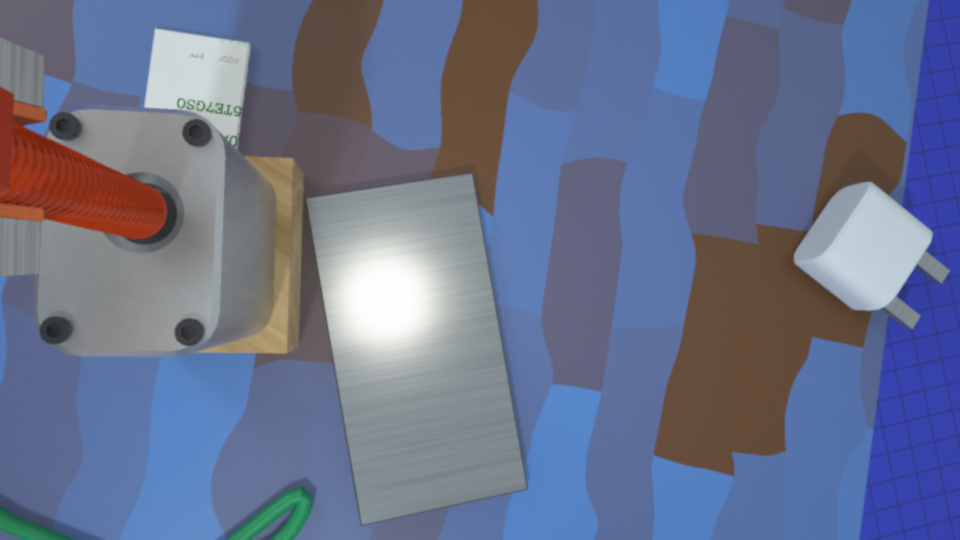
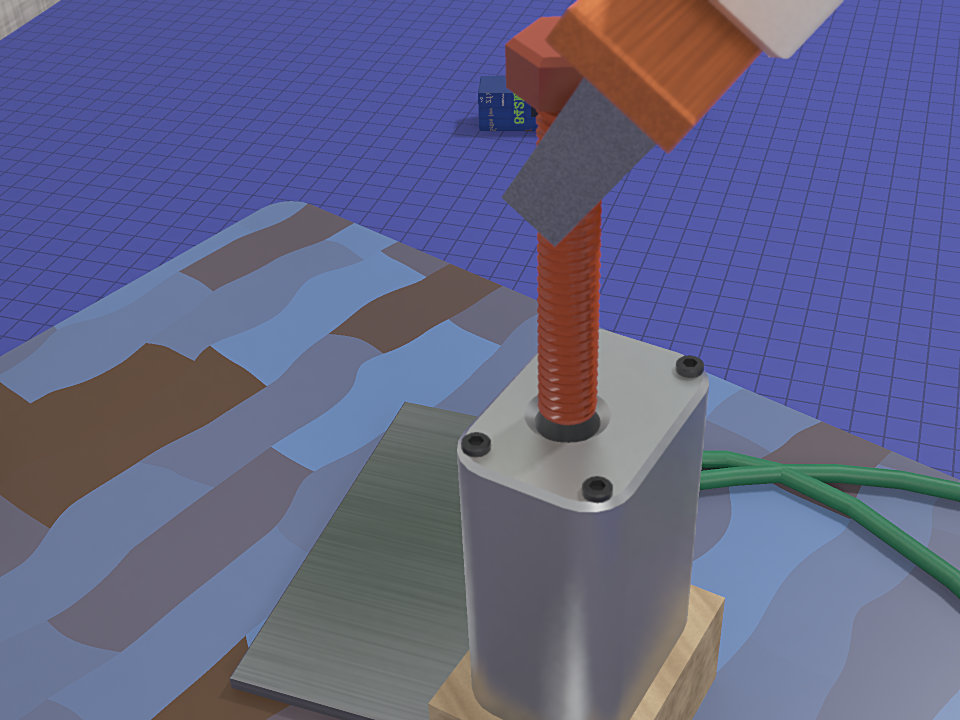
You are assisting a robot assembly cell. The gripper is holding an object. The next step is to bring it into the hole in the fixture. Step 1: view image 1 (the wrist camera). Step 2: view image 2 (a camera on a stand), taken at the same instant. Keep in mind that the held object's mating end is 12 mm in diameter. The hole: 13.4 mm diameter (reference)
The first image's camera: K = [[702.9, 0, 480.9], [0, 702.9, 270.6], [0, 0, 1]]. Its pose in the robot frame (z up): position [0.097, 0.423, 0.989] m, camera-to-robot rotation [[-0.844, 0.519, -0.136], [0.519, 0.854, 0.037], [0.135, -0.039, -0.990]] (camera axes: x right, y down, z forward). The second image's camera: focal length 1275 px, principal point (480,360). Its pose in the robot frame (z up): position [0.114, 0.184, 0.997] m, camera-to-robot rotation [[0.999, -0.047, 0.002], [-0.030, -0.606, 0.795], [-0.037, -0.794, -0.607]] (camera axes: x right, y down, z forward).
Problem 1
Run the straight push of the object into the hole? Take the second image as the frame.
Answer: Yes. It's lined up and straight, so slide it straight in.
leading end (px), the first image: (138,211)
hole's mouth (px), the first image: (141,212)
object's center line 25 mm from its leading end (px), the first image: (88,194)
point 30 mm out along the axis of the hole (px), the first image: (80,191)
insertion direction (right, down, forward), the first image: [-0.13, 0.04, 0.99]
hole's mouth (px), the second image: (567,414)
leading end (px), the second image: (567,407)
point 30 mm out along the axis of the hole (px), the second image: (568,291)
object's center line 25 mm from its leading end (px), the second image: (568,305)
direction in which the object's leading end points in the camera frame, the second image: [0.03, 0.80, 0.60]
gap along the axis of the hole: 0.2 cm
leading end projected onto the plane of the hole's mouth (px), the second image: (567,414)
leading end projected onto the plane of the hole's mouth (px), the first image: (141,212)
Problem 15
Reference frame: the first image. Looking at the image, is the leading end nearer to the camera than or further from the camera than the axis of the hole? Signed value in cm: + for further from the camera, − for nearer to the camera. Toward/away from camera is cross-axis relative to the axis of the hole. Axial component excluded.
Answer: 0.0
